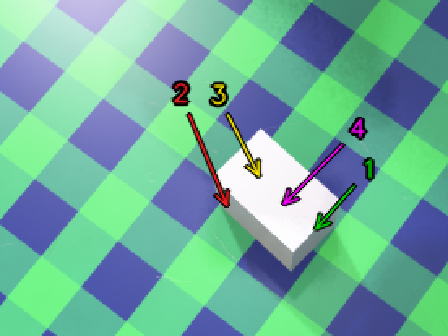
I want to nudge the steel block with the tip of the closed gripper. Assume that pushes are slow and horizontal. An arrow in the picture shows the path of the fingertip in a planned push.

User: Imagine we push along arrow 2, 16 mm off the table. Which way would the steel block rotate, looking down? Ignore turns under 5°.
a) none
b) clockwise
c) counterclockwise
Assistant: c
